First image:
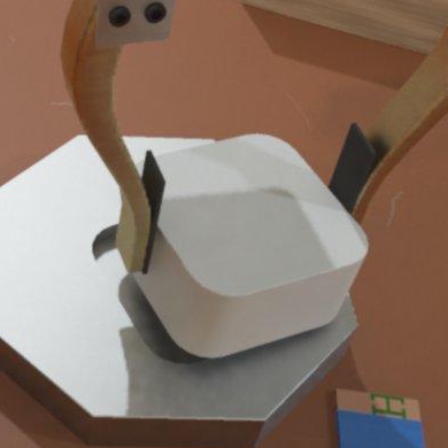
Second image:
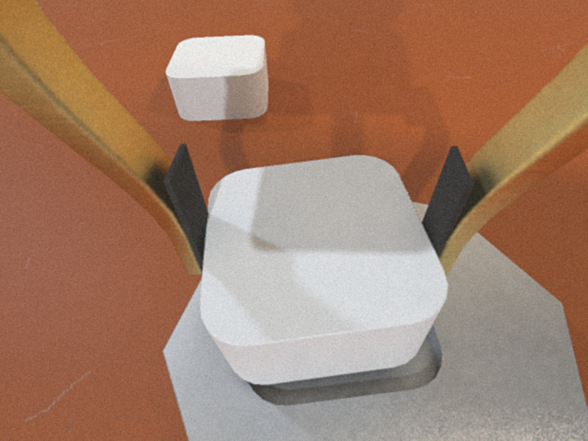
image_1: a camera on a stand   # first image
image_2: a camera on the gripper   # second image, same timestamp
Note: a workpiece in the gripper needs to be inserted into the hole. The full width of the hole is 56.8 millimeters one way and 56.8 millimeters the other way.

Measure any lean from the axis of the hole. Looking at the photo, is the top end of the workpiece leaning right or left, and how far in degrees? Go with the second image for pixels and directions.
Left, 3°

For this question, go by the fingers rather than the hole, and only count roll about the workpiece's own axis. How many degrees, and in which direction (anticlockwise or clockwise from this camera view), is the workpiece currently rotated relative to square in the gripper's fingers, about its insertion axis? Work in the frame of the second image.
9°, anticlockwise

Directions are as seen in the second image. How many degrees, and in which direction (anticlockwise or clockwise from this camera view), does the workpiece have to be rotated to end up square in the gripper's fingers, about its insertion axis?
9°, clockwise

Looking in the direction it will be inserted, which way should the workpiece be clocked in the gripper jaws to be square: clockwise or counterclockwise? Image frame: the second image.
Clockwise

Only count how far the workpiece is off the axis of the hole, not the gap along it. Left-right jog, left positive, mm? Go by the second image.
-5.8 mm

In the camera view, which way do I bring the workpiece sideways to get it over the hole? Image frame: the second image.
To the right

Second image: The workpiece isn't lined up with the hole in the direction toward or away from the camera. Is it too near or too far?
Too far
